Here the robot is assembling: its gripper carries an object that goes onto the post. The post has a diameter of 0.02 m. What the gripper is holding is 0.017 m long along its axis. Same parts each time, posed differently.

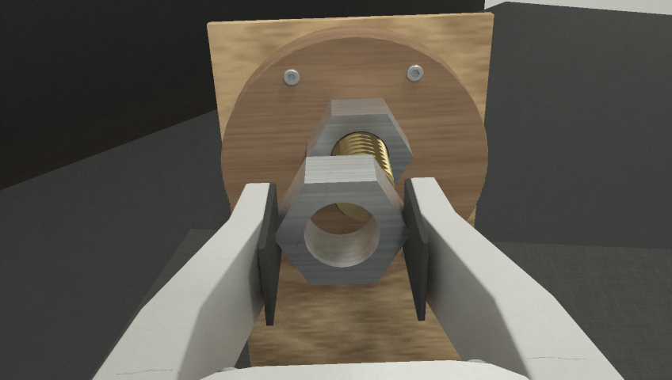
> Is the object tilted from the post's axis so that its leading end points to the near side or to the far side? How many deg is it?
0 degrees
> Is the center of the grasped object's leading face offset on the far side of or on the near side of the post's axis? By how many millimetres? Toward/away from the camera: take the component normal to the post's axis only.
near side, 0.9 mm
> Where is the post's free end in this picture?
(364, 194)
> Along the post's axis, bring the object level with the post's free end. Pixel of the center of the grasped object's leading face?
(340, 194)

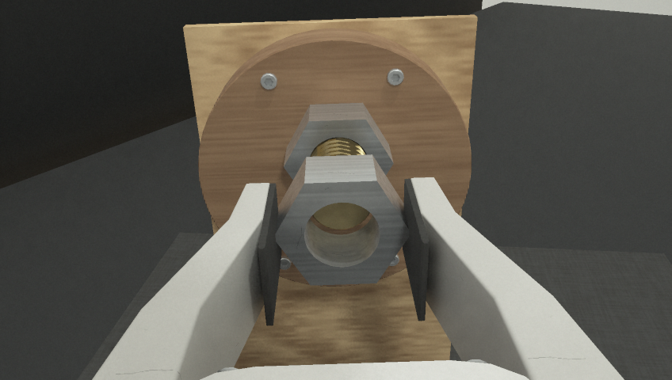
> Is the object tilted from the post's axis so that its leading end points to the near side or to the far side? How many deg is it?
0 degrees
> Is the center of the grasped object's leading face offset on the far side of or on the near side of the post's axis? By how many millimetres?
0.0 mm
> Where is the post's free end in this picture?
(340, 203)
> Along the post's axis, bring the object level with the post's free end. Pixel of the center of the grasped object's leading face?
(340, 203)

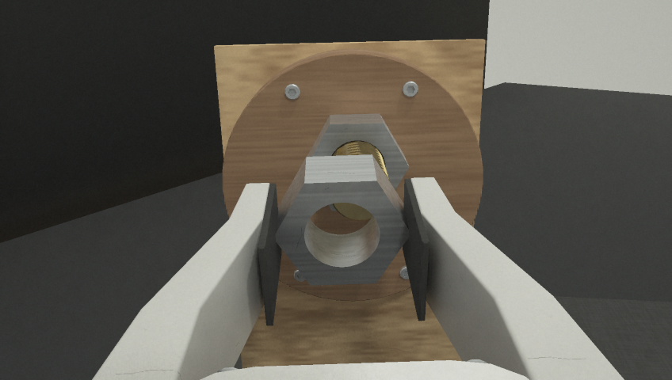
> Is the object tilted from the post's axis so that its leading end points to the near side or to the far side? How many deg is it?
near side, 8 degrees
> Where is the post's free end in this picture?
(360, 192)
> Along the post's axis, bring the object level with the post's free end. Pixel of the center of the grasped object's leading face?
(340, 193)

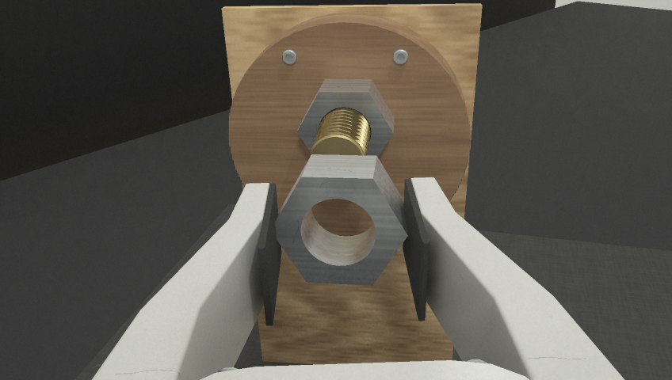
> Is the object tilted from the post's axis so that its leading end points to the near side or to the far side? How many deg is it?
far side, 3 degrees
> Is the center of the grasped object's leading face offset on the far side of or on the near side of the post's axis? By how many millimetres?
near side, 1.3 mm
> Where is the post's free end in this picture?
(336, 161)
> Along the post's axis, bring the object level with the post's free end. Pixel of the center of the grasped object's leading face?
(354, 162)

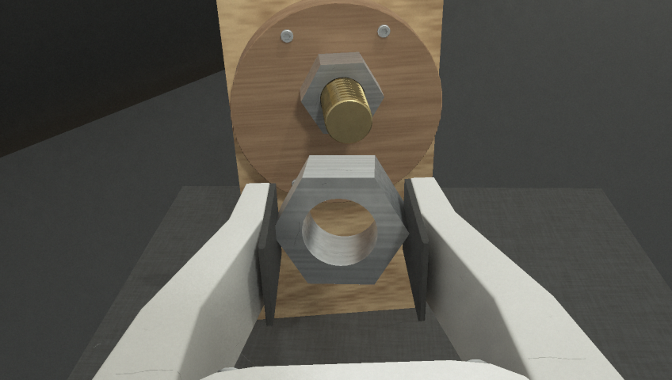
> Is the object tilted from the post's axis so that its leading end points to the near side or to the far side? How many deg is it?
far side, 7 degrees
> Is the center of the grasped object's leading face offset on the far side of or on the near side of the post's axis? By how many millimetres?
near side, 4.8 mm
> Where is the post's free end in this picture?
(349, 122)
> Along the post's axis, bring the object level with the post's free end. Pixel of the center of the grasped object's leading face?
(326, 116)

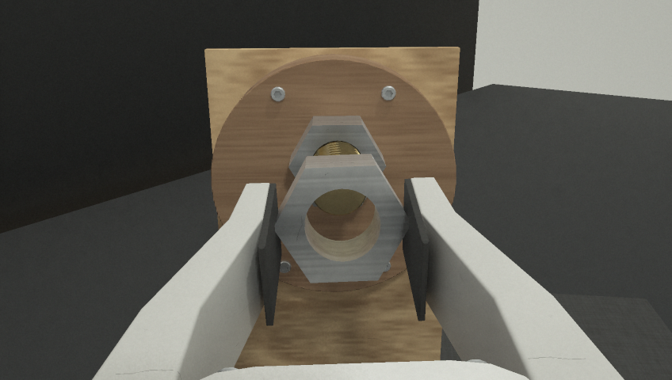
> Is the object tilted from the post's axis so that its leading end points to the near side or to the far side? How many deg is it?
far side, 5 degrees
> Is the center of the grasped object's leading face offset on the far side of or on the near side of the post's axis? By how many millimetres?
near side, 2.5 mm
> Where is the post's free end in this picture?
(338, 189)
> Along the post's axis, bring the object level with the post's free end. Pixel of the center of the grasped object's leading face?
(338, 182)

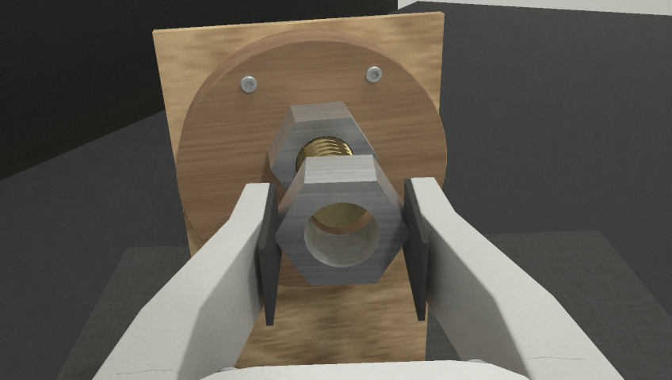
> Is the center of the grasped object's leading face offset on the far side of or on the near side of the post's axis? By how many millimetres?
0.0 mm
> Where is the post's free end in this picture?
(338, 200)
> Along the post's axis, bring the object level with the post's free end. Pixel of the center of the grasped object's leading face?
(338, 200)

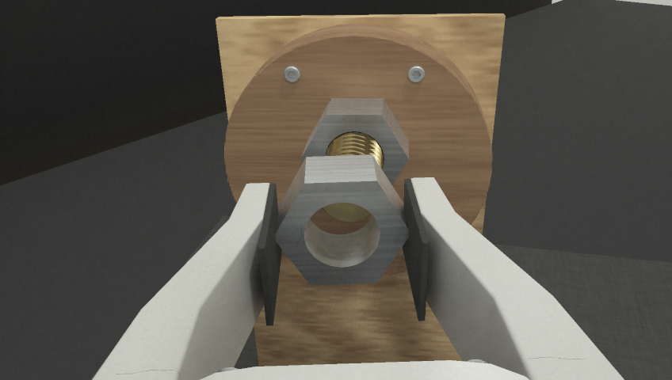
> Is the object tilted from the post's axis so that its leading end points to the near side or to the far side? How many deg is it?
far side, 2 degrees
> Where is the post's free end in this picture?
(348, 195)
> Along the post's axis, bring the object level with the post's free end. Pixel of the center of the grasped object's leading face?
(342, 194)
